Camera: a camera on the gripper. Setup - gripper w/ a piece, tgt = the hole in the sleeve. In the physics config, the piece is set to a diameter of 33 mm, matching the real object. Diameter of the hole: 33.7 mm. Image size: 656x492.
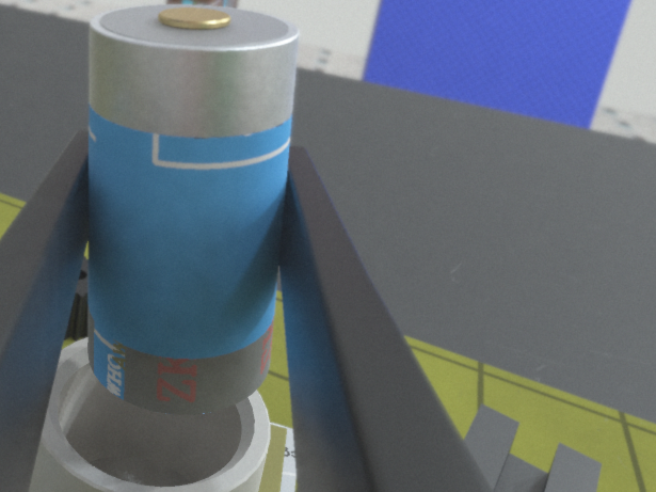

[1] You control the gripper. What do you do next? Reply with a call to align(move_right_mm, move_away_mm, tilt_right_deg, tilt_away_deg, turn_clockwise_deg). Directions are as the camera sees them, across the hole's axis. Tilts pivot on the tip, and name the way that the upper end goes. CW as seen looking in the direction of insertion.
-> align(-3.2, -3.4, 6, 1, 0)
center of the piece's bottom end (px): (178, 351)
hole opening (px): (151, 402)
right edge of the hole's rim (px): (243, 421)
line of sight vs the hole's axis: 51°
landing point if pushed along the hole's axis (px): (171, 393)
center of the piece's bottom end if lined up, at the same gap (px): (159, 359)
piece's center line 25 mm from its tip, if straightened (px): (201, 228)
